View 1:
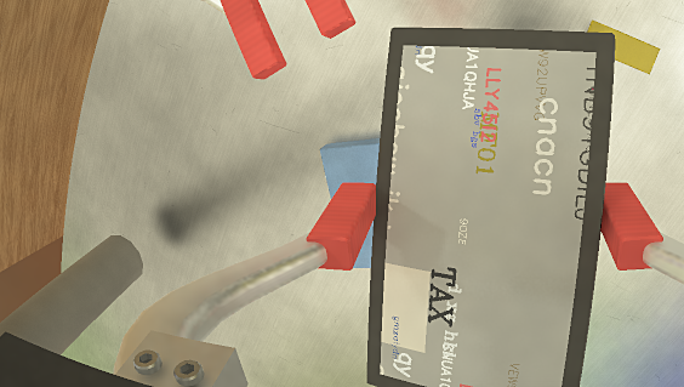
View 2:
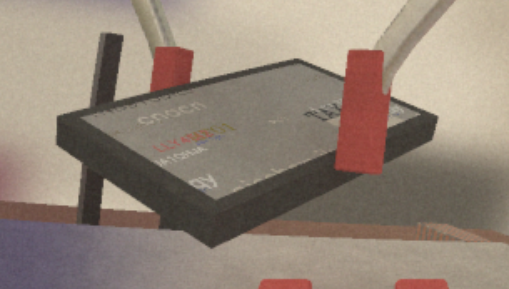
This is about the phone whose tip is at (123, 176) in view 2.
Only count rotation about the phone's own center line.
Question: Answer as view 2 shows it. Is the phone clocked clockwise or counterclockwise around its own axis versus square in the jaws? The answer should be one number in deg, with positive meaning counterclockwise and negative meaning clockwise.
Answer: -16
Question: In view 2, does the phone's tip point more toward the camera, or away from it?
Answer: Toward
